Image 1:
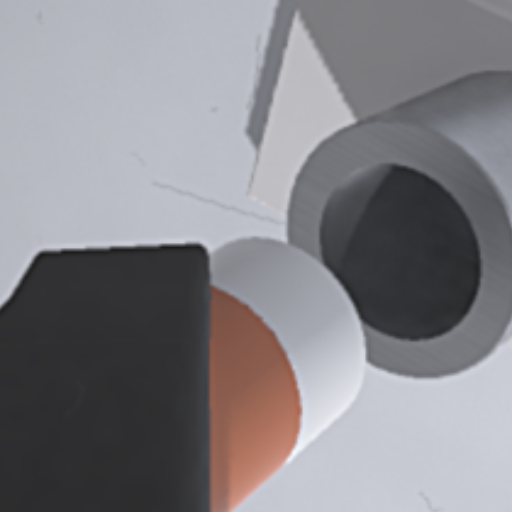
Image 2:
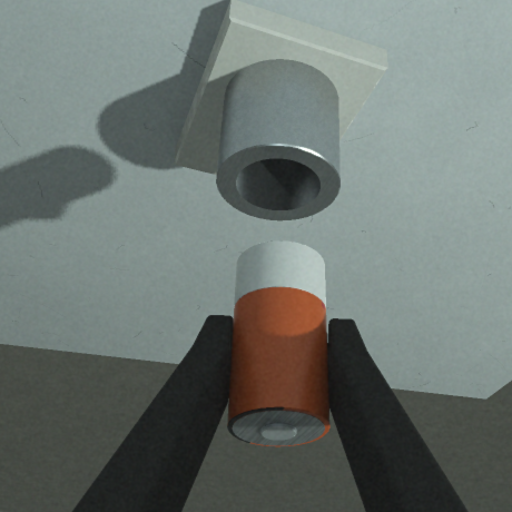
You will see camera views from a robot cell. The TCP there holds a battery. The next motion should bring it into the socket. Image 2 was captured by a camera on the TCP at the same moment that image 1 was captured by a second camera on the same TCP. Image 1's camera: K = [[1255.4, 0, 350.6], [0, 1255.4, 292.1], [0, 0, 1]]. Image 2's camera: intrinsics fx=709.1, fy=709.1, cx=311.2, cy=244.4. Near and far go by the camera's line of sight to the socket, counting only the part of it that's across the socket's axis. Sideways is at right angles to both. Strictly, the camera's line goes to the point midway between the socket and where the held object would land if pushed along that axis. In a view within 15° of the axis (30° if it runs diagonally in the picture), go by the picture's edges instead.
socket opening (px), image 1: (397, 254)
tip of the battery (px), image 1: (276, 333)
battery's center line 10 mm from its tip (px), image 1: (232, 365)
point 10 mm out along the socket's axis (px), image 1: (361, 276)
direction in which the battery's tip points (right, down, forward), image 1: [0.48, -0.36, 0.80]
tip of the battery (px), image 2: (280, 265)
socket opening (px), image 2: (278, 185)
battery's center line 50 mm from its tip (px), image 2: (278, 429)
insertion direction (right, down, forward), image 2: [0.01, -0.84, 0.54]
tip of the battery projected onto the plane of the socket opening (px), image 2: (283, 188)
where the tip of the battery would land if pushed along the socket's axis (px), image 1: (389, 263)
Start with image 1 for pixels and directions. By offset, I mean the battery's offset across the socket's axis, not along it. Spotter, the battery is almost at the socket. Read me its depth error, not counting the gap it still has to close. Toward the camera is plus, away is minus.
-2 mm
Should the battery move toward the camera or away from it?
toward
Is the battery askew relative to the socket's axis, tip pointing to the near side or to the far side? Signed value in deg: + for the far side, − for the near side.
2
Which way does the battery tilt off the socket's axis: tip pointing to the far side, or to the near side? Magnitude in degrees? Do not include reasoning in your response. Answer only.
far side, 2°
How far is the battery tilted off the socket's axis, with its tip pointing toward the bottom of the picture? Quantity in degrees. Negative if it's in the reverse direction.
-3
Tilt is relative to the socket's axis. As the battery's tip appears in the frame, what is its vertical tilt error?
Tip tilted up
